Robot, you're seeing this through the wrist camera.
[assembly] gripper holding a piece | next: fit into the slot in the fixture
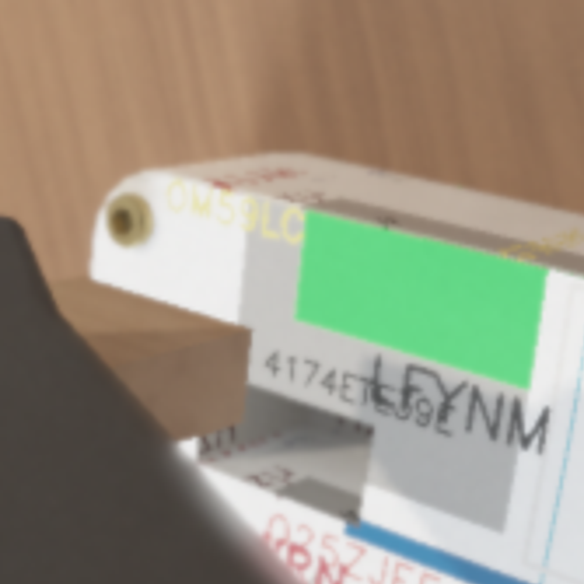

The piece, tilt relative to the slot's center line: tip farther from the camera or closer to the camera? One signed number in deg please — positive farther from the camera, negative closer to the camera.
-0.2

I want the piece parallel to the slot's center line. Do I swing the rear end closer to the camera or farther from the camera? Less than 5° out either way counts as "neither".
neither

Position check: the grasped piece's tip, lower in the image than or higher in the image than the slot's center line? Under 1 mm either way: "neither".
higher

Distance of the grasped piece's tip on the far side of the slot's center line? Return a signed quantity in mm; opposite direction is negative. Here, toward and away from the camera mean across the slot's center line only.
-12.2

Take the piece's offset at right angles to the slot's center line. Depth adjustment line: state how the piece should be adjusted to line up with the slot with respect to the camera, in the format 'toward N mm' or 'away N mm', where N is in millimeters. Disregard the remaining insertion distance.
away 12.2 mm

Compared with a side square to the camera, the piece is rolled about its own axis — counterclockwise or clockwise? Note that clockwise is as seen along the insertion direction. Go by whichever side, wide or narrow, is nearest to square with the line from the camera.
clockwise

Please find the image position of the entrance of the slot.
(279, 445)

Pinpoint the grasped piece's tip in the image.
(161, 345)

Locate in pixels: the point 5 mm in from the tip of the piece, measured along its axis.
(117, 357)

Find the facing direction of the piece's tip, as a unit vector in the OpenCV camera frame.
[0.76, -0.12, 0.64]

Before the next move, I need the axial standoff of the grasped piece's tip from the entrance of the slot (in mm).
24.9 mm

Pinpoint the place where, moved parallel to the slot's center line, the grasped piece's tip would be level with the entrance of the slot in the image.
(341, 296)

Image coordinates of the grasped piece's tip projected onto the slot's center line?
(100, 512)

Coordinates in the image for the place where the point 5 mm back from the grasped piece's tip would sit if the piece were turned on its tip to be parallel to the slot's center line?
(117, 357)
